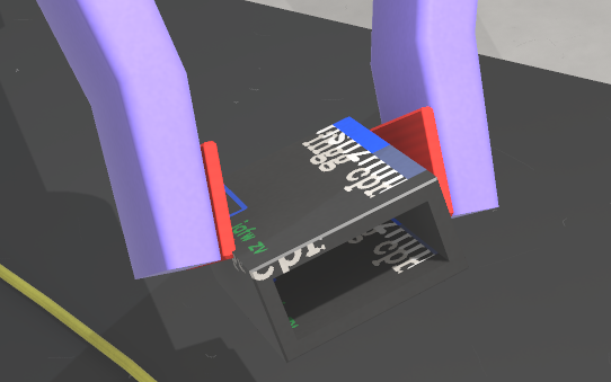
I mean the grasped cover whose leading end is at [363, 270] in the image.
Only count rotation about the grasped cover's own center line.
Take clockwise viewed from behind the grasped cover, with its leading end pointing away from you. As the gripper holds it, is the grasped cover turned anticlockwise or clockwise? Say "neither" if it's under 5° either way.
Clockwise
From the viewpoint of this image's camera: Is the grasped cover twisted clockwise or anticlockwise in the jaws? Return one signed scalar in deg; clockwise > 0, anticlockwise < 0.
-17
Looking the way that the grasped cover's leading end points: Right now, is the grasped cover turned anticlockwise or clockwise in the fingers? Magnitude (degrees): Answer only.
Clockwise, 17°
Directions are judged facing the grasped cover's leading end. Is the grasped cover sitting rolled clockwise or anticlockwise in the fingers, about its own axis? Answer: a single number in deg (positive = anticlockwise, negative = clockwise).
17
